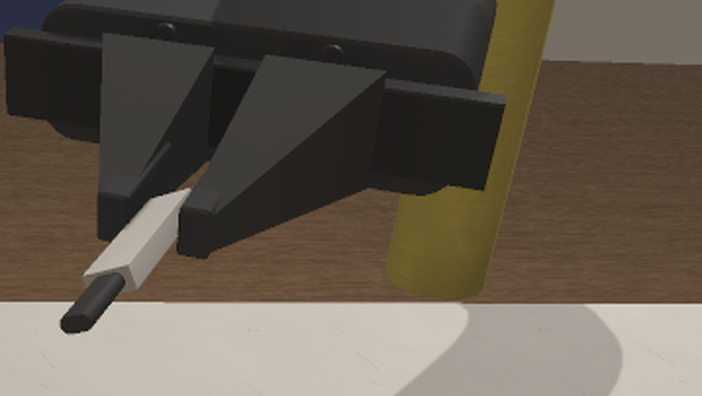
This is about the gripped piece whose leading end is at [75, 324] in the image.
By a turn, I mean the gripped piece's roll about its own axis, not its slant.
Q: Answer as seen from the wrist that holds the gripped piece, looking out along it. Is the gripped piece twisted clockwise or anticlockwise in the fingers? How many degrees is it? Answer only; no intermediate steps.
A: clockwise, 25°
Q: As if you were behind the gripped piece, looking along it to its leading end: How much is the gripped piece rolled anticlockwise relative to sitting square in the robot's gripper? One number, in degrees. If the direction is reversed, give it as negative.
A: -25
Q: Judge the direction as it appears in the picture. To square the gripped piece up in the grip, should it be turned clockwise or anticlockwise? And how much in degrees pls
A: clockwise, 25°
